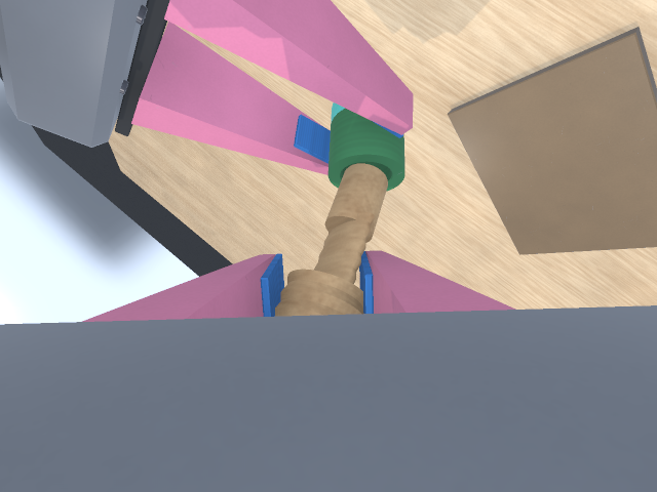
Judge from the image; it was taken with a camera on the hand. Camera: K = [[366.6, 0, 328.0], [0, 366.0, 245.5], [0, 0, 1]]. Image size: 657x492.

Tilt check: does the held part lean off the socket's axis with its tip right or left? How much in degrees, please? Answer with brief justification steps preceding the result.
Tip at (366, 178)
50 mm back along its center line: (331, 279)
If it were straight, that would be at (364, 290)
The difference has a component of 32.5 px left
At about 2.61 px/mm, that's 32.5 / 2.61 = 12.5 mm
Its rear end leans asin(12.5 / 50) = 14° that way, so its tip points right
=> 14 deg right

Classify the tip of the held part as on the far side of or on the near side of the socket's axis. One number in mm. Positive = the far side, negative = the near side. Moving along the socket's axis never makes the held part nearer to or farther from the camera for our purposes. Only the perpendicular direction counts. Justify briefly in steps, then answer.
Tip at (366, 178), socket at (366, 176)
Gap along the axis ≈ 2.9 mm
Pushed straight in, it lands at (366, 172)
Its miss has a component of 3.6 px to the near side
Scale that way ≈ 1.19 px/mm
Offset = 3.6 / 1.19 = 3.0 mm
=> -3.0

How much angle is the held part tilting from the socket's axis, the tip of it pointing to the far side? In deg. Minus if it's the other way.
9
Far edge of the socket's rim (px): (366, 188)
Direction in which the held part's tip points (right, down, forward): [0.31, -0.84, 0.45]
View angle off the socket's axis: 59 deg
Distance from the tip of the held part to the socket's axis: 3.0 mm
